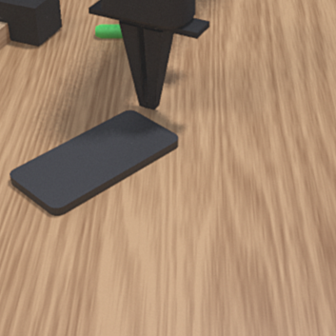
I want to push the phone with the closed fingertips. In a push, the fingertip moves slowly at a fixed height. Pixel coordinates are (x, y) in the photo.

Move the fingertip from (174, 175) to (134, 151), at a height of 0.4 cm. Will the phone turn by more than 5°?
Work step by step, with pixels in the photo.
In the photo, it goes mostly left.
The center of mass is at (96, 158).
The push's line passes above the center of mass.
Pushing left, above the center of mass, turns it counterclockwise.
Answer: Yes.
